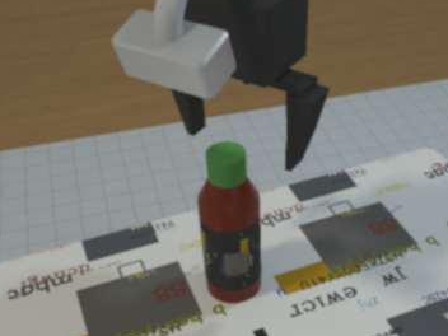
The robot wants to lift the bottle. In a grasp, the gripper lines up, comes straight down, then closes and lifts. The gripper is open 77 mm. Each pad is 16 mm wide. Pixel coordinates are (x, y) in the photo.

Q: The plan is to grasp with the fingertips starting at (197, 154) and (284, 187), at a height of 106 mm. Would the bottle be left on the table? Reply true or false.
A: true
